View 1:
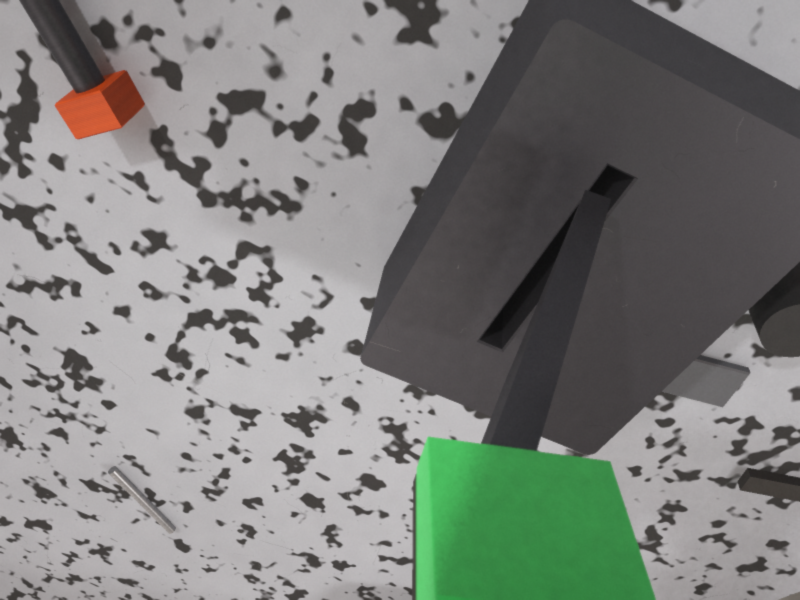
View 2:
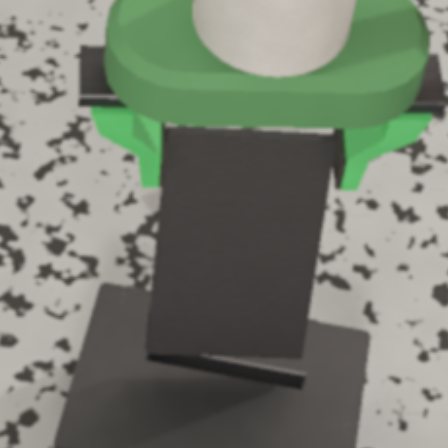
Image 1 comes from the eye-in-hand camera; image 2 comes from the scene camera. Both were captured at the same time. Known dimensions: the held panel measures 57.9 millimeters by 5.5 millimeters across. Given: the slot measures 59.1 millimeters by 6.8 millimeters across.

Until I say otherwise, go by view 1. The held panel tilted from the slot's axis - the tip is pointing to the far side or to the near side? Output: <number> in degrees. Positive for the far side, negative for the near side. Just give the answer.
7
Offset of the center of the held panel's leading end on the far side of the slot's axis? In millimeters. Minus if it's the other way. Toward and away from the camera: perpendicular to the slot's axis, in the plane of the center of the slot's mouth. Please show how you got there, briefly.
View 1: tip at (551, 301), slot at (548, 268)
View 2: tip at (223, 352), slot at (225, 366)
Let g be the gap along the axis, d the offset away from view 1's camera, and s the offset to the right in view 1
s ≈ 0.3 mm
In view 1 it looks 7.5 mm out along the axis: 0.6 g + 0.8 d = 7.5
In view 2 it looks 5.3 mm out along the axis: 0.6 g - 0.39 d - 0.7 s = 5.3
Solving: g = 10.3 mm, d = 1.7 mm
So: 1.7
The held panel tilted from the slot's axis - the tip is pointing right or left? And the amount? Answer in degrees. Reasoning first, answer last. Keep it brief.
Tip at (551, 301)
30 mm back along its center line: (523, 381)
If it were straight, that would be at (556, 397)
The difference has a component of 32.7 px left
At about 5.15 px/mm, that's 32.7 / 5.15 = 6.3 mm
Its tail end leans asin(6.3 / 30) = 12° that way, so its tip points right
So: 12 degrees right
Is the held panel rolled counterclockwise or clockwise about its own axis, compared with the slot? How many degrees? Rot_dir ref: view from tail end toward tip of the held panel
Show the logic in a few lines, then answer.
Across its tip, its midline runs from (540, 296) to (563, 305)
Matched to the slot, that would run from (541, 294) to (562, 307)
So it's rolled about 13° counterclockwise
So: 13 degrees counterclockwise
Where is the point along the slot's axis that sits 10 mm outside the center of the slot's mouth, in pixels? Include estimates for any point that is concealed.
(550, 294)
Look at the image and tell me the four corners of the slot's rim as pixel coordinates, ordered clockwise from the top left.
(607, 166), (634, 179), (501, 350), (479, 341)
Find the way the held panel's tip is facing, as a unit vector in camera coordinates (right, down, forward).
[0.35, -0.52, 0.78]
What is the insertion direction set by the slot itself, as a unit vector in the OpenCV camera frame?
[0.13, -0.62, 0.77]
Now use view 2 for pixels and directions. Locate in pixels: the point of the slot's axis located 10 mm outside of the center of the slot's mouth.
(227, 350)
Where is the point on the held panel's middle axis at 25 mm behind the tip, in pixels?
(230, 297)
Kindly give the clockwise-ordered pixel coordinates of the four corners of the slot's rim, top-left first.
(149, 345), (304, 374), (302, 389), (146, 359)
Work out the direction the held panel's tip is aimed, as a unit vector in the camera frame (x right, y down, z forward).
[-0.10, 0.87, 0.48]
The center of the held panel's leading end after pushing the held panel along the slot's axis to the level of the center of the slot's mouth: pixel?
(221, 368)
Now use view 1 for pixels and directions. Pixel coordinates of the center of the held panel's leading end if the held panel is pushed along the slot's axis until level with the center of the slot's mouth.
(550, 274)
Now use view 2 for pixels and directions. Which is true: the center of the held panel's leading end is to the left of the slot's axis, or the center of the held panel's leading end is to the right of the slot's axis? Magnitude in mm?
1.3 mm left
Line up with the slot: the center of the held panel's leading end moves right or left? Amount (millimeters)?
1.3 mm right
